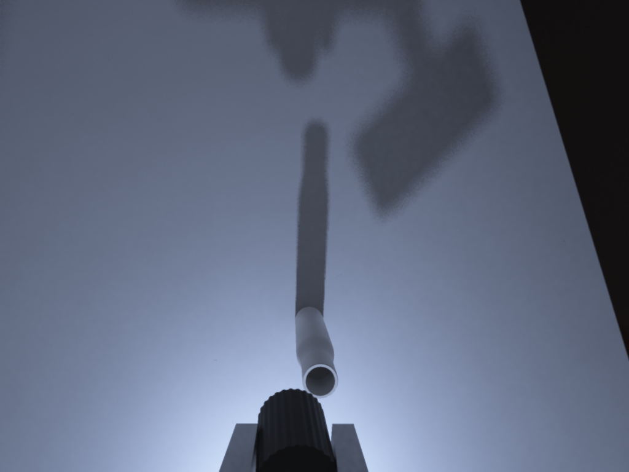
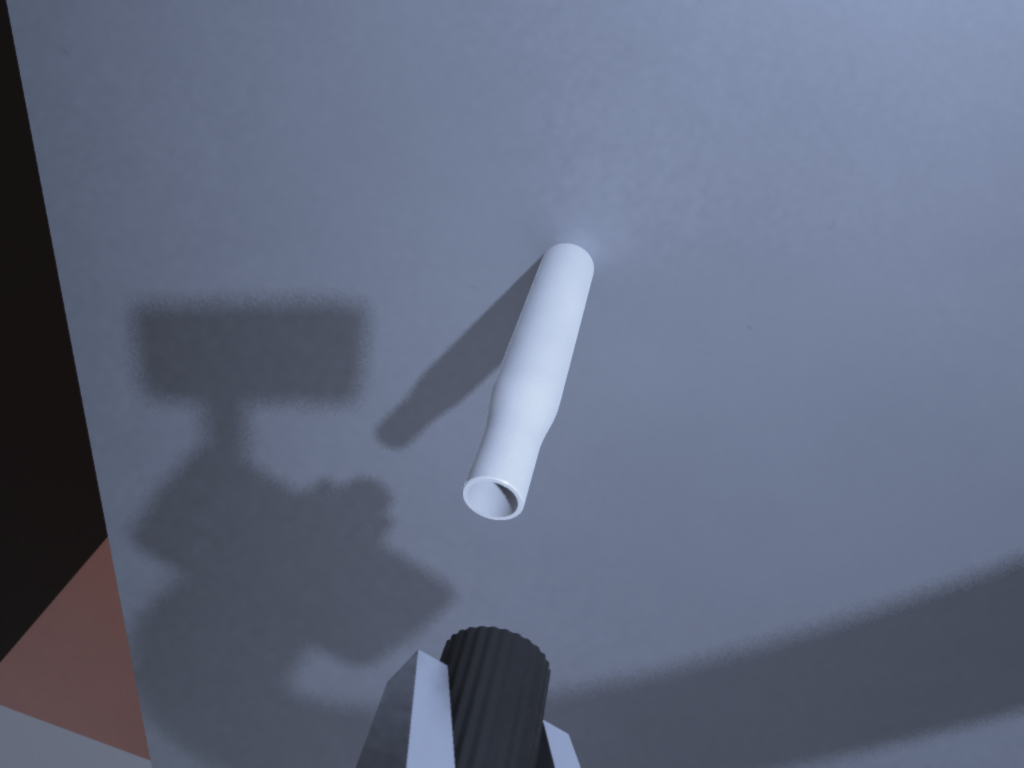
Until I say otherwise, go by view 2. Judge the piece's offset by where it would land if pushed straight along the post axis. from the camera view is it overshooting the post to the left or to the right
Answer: to the right
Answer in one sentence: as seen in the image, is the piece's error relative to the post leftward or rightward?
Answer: Its error is rightward.
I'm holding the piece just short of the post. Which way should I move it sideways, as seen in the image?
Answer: Left.
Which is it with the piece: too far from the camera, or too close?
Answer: Too far from the camera, 5 mm.
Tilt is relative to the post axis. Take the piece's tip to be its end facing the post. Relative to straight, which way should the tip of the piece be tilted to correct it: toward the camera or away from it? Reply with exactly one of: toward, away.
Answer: toward
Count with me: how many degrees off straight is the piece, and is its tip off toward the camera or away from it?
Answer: 8 degrees, away from the camera.
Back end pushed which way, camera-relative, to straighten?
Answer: Away from the camera.
